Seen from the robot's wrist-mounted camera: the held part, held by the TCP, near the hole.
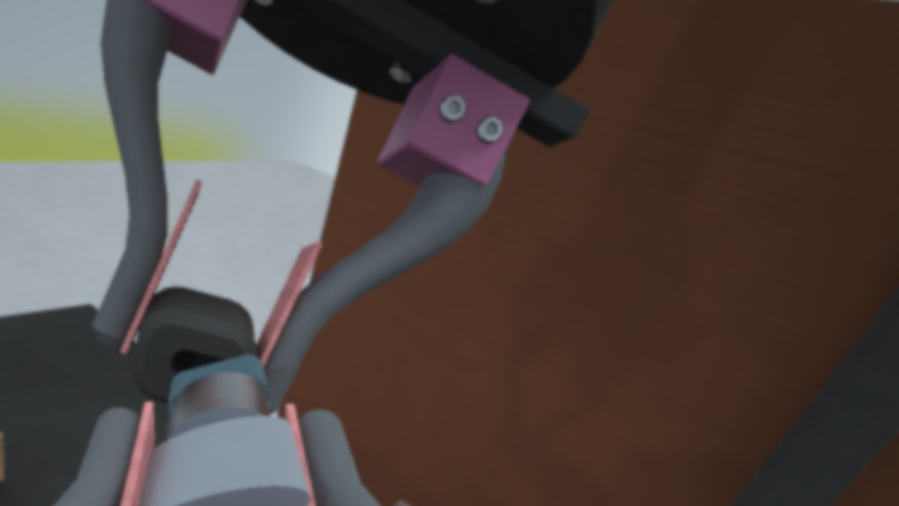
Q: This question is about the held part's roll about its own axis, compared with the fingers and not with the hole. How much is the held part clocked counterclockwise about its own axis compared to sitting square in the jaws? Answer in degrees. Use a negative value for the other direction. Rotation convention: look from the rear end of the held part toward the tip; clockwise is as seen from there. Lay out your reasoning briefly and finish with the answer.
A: Across its tip, its midline runs from [198, 376] to [237, 365]
Square in the fingers, that would run from [197, 370] to [238, 371]
So it's rolled about 16° counterclockwise
Answer: 16
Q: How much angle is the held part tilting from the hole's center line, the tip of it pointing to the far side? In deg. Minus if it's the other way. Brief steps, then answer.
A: If it were straight, the held part would be seen about 24° from end-on
It's seen about 18° from end-on
Its rear end leans 24 - 18 = 6° to the near side, so its tip points to the far side
Answer: 6
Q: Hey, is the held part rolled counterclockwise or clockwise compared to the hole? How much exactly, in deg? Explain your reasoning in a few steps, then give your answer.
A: Across its tip, its midline runs from [198, 376] to [237, 365]
Matched to the hole, that would run from [198, 365] to [237, 376]
So it's rolled about 31° counterclockwise
Answer: 31° counterclockwise
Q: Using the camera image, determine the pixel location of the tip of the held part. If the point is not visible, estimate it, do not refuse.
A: [217, 371]
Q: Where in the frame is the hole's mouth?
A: [201, 368]
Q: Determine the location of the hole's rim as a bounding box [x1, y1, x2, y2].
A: [172, 352, 229, 384]
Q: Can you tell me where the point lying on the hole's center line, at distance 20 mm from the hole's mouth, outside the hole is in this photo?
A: [197, 419]
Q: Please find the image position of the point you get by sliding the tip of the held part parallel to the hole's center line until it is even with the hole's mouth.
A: [217, 367]
